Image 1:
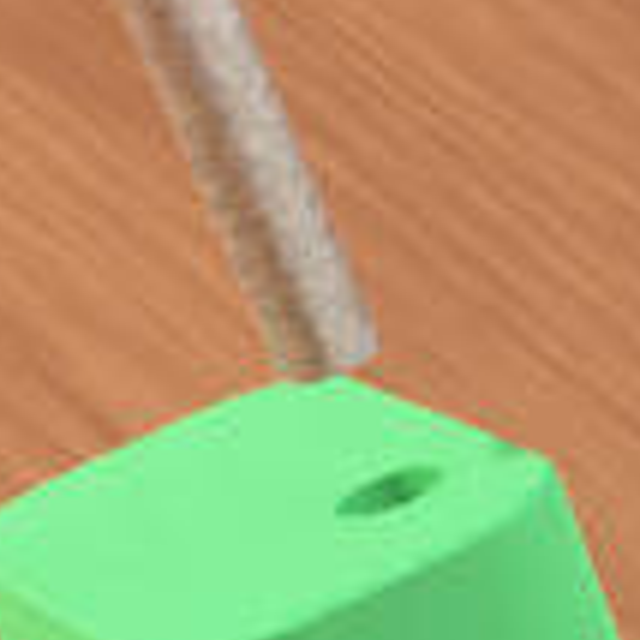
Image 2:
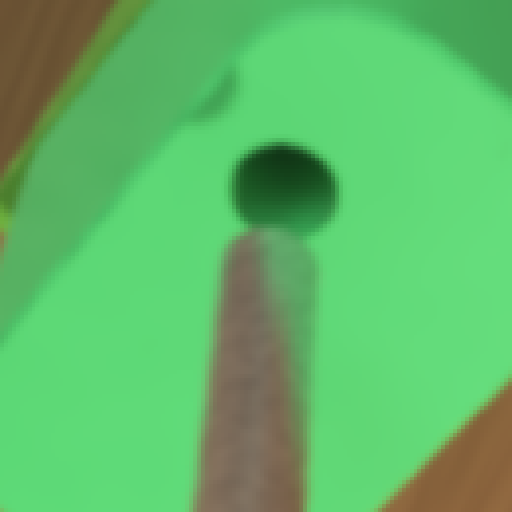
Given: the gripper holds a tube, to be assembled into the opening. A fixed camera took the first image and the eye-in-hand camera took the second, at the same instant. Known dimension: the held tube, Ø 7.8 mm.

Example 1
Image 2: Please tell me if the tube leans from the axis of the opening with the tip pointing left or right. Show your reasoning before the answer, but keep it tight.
Tip at (268, 273)
20 mm back along its center line: (255, 430)
If it were straight, that would be at (238, 431)
The difference has a component of 16.5 px right
At about 14.58 px/mm, that's 16.5 / 14.58 = 1.1 mm
Its back end leans asin(1.1 / 20) = 3° that way, so its tip points left
So: Left

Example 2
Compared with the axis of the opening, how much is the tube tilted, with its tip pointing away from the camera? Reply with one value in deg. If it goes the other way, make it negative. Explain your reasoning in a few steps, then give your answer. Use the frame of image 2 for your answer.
Tip at (268, 273)
20 mm back along its center line: (255, 430)
If it were straight, that would be at (238, 431)
The difference has a component of 3.6 px closer to the camera
At about 11.89 px/mm, that's 3.6 / 11.89 = 0.3 mm
Its back end leans asin(0.3 / 20) = 1° that way, so its tip points farther from the camera
So: 1
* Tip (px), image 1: (332, 360)
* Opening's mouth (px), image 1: (390, 491)
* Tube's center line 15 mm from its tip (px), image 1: (250, 169)
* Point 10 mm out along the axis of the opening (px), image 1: (341, 365)
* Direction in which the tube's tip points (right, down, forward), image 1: [0.32, 0.82, 0.48]
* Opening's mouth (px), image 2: (284, 192)
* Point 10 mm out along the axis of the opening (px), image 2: (270, 262)
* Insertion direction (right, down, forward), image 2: [0.06, -0.71, 0.71]
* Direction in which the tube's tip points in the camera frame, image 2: [0.00, -0.71, 0.71]
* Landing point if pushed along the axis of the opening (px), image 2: (282, 200)
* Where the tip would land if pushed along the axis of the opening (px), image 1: (383, 491)
